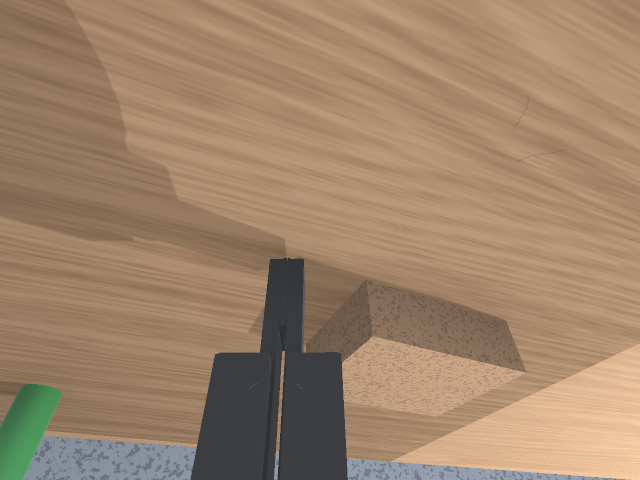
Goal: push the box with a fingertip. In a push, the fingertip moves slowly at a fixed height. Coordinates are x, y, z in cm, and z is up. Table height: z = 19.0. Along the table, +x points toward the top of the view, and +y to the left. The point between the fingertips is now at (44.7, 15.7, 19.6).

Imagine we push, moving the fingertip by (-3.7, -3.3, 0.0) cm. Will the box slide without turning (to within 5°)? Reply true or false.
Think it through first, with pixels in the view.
The push goes from (288, 272) to (369, 324).
In the view, it goes mostly right.
The center of mass is at (406, 357). Projected to the push's height, it's at (403, 343).
The push's line passes through the center of mass.
Pushing right, through the center of mass, slides it with almost no turn.
Answer: true

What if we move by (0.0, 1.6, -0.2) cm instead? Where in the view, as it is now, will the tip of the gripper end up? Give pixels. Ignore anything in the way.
(247, 268)

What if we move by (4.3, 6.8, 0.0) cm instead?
(38, 179)

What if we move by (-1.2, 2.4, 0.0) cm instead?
(230, 291)
